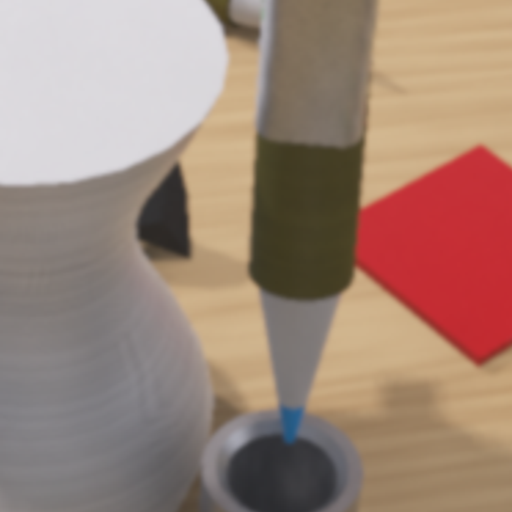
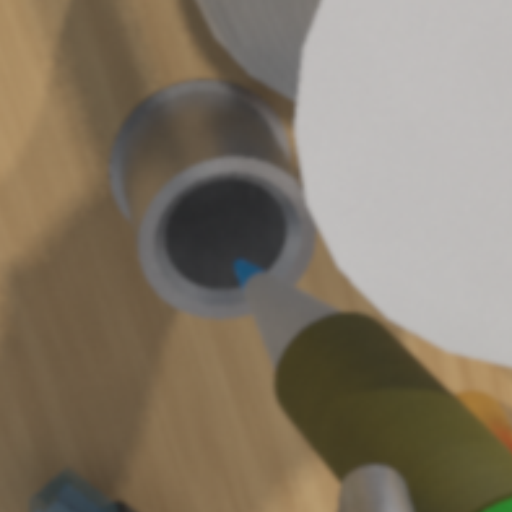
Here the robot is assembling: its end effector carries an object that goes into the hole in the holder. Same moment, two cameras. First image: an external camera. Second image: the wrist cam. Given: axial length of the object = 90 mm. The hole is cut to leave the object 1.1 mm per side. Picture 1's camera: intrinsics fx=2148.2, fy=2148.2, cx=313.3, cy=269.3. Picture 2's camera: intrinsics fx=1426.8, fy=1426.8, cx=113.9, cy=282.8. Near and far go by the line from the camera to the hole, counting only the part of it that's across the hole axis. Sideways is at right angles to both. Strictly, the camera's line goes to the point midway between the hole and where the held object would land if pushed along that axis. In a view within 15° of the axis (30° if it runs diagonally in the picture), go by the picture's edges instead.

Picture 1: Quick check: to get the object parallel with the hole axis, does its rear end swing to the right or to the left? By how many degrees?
Right, 1.1°

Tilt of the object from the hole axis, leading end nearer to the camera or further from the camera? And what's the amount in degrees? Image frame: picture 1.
Nearer, 12.1°

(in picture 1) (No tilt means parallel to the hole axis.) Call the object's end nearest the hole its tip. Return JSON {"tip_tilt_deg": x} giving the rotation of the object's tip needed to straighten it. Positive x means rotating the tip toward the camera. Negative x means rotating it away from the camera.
{"tip_tilt_deg": -12.1}
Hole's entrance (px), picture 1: [282, 468]
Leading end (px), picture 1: [289, 439]
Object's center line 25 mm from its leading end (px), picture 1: [297, 326]
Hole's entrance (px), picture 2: [227, 240]
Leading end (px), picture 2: [239, 264]
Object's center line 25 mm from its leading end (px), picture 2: [302, 334]
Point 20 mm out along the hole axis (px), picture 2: [248, 296]
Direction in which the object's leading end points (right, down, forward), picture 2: [-0.30, -0.43, 0.85]
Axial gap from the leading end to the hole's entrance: 0.72 cm
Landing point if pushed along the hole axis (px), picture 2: [231, 245]
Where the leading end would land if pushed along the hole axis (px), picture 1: [287, 465]

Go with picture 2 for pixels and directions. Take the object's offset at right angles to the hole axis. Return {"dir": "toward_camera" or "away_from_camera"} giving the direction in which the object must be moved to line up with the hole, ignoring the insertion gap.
{"dir": "toward_camera"}
